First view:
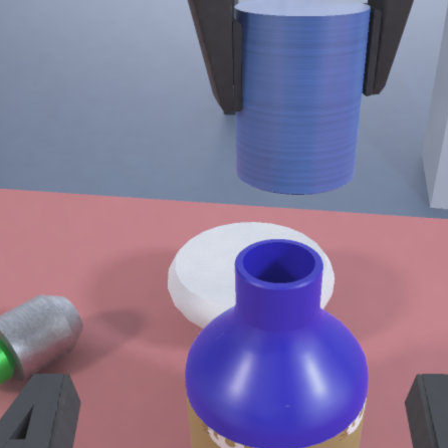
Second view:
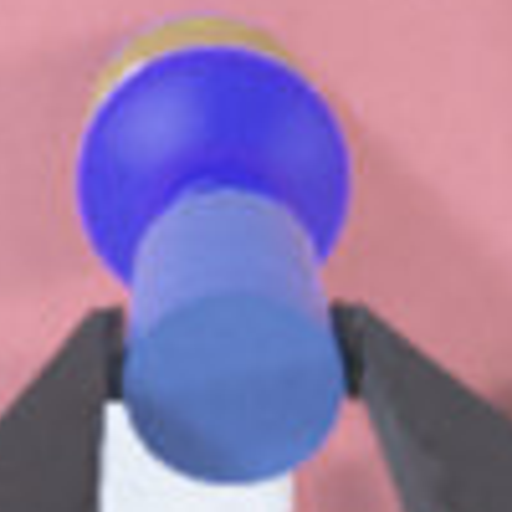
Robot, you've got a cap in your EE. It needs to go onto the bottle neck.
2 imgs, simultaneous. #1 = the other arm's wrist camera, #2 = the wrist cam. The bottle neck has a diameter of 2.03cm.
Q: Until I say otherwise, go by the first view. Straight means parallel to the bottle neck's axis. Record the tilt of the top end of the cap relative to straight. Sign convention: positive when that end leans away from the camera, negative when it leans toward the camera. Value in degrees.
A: 5.4°

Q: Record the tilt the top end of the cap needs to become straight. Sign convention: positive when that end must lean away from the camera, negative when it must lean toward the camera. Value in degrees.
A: -5.4°

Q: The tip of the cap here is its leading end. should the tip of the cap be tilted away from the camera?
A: yes

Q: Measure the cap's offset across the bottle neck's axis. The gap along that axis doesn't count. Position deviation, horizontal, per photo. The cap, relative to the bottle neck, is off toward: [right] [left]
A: Right

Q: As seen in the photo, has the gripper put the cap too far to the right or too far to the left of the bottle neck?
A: It has put it too far to the right.

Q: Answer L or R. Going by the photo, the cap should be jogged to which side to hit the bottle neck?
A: L

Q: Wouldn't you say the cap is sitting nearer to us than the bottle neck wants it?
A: Yes
